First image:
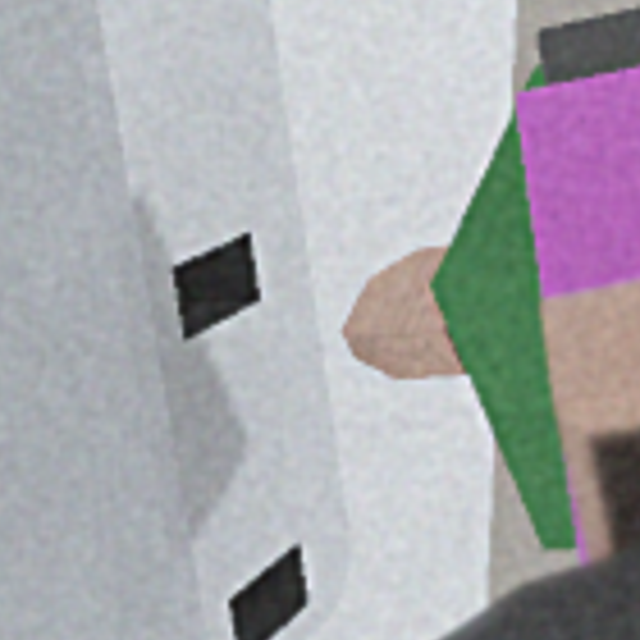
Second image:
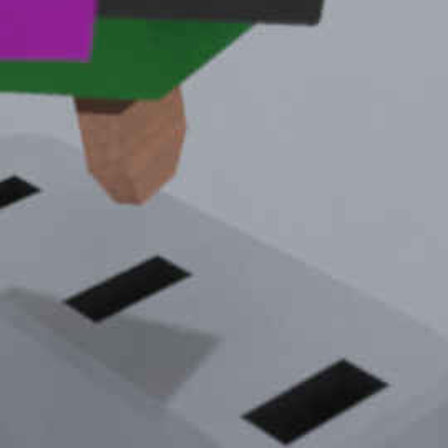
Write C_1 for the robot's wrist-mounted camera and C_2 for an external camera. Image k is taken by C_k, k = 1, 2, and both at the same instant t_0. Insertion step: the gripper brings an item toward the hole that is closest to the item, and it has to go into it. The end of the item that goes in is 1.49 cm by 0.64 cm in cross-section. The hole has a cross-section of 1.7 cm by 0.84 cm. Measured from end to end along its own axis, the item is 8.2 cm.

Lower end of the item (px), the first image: (361, 317)
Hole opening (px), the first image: (218, 284)
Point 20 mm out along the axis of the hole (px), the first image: (377, 280)
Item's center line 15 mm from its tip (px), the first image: (485, 305)
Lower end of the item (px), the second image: (145, 189)
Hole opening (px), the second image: (127, 288)
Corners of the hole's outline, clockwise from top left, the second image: (61, 301), (157, 254), (193, 274), (96, 323)
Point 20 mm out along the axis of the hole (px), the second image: (108, 159)
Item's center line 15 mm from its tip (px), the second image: (126, 81)
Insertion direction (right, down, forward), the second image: [0.12, 0.81, 0.57]
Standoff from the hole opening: 16 mm
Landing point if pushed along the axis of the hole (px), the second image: (159, 294)
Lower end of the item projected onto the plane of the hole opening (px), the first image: (234, 319)
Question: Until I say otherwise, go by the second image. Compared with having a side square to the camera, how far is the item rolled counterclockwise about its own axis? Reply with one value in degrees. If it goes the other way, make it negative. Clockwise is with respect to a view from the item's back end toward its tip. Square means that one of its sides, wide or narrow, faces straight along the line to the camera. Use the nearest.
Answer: -34.5
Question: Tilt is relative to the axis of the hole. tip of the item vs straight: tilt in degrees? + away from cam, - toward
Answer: -3.4°
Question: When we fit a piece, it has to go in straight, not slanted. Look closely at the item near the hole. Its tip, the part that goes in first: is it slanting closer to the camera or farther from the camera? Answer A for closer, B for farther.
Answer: A
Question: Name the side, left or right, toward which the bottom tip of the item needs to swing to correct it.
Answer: left
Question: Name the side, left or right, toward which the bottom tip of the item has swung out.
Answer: right
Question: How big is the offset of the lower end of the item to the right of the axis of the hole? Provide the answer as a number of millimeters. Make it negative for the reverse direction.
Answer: 4
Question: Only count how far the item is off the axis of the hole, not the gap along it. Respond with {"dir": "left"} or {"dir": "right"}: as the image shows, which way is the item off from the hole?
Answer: {"dir": "right"}
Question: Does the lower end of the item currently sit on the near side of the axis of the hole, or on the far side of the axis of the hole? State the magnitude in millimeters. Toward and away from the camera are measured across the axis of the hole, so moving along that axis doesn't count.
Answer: 3 mm to the near side
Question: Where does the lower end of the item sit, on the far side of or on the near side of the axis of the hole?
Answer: Near side
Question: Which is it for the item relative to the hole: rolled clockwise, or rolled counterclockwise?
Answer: Counterclockwise
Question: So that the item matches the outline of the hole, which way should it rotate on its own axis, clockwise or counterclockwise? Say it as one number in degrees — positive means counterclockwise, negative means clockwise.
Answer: -23.1
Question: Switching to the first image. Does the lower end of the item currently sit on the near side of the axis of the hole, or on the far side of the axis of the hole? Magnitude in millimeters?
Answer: 3 mm to the far side
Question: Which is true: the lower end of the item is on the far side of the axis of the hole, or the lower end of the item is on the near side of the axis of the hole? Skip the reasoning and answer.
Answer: Far side
